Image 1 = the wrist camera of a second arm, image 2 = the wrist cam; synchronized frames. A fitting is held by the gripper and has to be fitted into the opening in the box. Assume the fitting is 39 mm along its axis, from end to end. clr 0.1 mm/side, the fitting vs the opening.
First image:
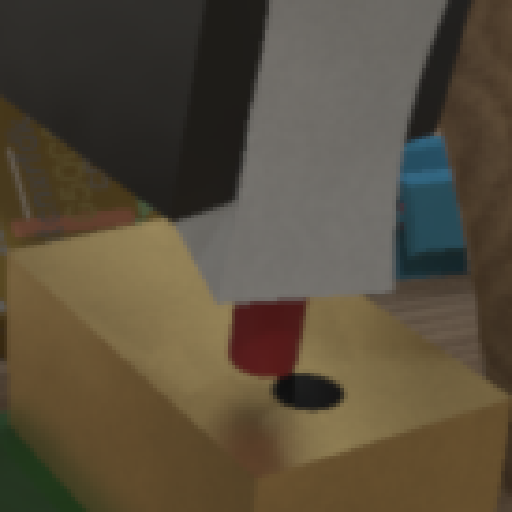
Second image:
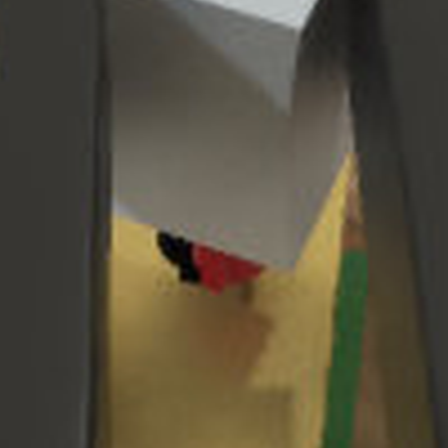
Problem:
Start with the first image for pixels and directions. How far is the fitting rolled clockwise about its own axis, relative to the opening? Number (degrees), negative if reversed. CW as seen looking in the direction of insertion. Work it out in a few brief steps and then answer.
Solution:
Across its leading end, its midline runs from (228, 361) to (295, 355)
Matched to the opening, that would run from (232, 366) to (291, 350)
So it's rolled about 15° clockwise
=> +15

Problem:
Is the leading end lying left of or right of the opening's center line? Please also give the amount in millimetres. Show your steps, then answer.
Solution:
Leading end at (262, 358), opening at (307, 391)
Gap along the axis ≈ 3.0 mm
Pushed straight in, it lands at (260, 386)
Its miss has a component of 47.4 px left
Scale that way ≈ 10.84 px/mm
Offset = 47.4 / 10.84 = 4.4 mm
=> left, 4.4 mm

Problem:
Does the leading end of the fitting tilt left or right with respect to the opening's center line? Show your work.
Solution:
Leading end at (262, 358)
30 mm back along its center line: (307, 54)
If it were straight, that would be at (284, 42)
The difference has a component of 24.7 px right
At about 12.09 px/mm, that's 24.7 / 12.09 = 2.0 mm
Its rear end leans asin(2.0 / 30) = 4° that way, so its leading end points left
=> left

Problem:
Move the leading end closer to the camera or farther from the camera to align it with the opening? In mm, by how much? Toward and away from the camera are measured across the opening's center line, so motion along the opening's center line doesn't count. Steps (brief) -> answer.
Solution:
The first image: leading end at (262, 358), opening at (307, 391)
The second image: leading end at (232, 252), opening at (197, 236)
Let g be the gap along the axis, d the offset away from the first image's camera, and s the offset to the right in the first image
s ≈ -4.4 mm
In the first image it looks 2.6 mm out along the axis: 0.86 g + 0.5 d + 0.01 s = 2.6
In the second image it looks -1.4 mm out along the axis: 0.49 g - 0.6 d + 0.63 s = -1.4
Solving: g = 3.0 mm, d = 0.2 mm
=> closer, 0.2 mm

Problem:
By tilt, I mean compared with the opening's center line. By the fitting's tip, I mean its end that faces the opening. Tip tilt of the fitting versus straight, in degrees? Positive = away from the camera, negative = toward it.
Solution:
+4°

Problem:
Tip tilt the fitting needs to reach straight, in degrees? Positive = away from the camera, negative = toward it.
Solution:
-4°

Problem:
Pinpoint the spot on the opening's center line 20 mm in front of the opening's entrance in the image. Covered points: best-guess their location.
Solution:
(324, 191)

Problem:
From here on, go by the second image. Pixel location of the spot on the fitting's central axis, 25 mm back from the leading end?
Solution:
(231, 56)

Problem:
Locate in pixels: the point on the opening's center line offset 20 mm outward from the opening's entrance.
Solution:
(191, 107)

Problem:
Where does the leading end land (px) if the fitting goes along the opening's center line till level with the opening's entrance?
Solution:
(232, 269)
